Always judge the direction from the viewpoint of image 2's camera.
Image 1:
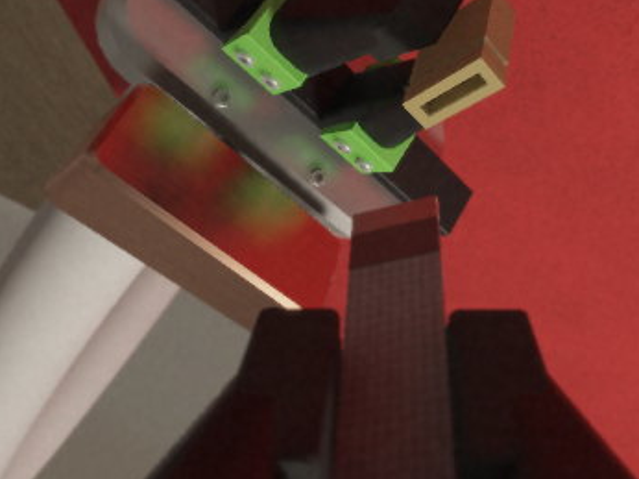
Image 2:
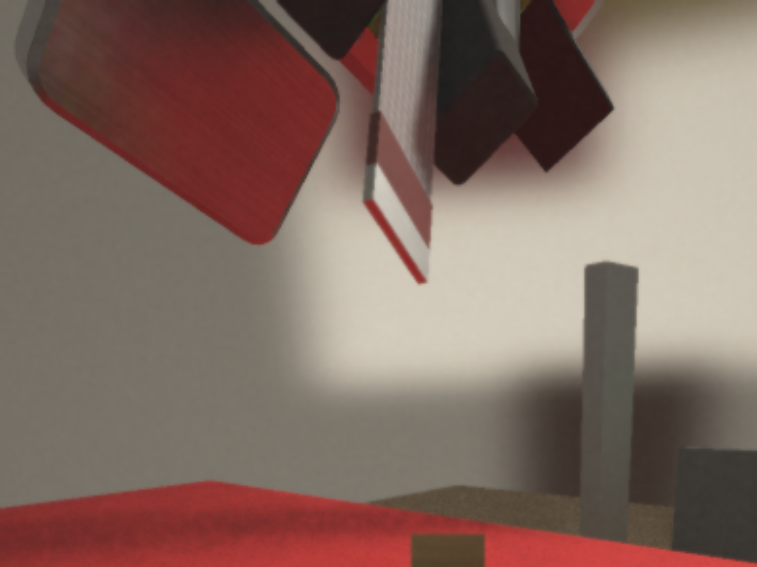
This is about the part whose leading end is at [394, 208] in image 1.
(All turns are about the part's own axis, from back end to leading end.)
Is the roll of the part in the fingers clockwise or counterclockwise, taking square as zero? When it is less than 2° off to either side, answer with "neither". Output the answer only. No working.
Clockwise
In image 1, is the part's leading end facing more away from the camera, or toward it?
Away
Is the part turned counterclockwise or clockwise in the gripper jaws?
Clockwise
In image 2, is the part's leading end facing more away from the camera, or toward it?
Toward
